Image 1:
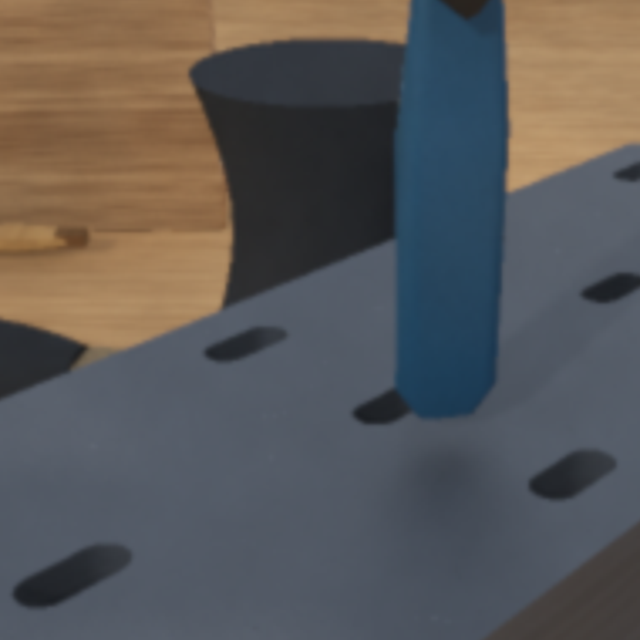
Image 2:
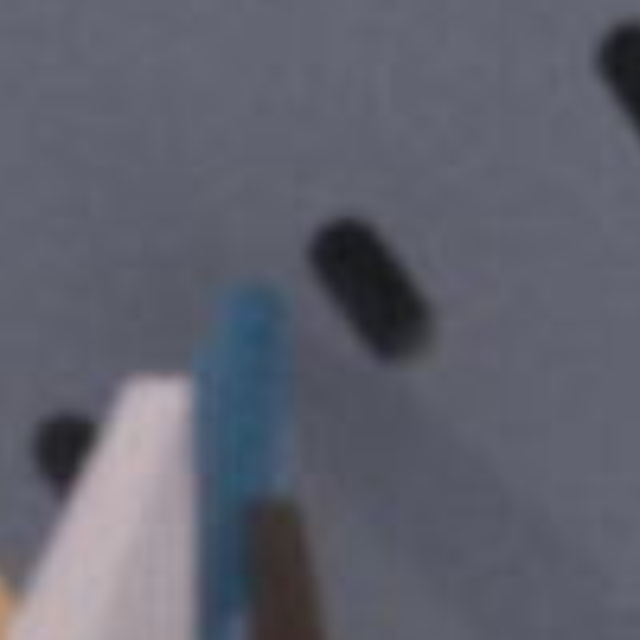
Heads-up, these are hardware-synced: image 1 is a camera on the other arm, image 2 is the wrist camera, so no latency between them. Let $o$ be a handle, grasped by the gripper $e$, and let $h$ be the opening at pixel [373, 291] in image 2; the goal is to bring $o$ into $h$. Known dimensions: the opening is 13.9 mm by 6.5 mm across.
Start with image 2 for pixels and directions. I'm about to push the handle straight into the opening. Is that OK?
No. Tilt the handle's back end 3° right, pivoting on its leading end. Roll it 36° counterclockwise, as seen from its back end. Move the handle 9.7 mm right and 4.1 mm up in the image. Then push it straight in.
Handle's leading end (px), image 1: [445, 411]
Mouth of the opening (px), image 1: [396, 403]
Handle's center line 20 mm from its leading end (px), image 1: [449, 263]
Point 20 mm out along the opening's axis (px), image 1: [394, 260]
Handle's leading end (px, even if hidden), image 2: [253, 347]
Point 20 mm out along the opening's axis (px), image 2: [387, 344]
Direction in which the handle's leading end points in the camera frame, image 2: [0.09, -0.33, 0.94]
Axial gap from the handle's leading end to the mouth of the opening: 3.3 mm
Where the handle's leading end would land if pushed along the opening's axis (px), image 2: [253, 339]
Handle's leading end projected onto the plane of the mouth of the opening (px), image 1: [444, 434]
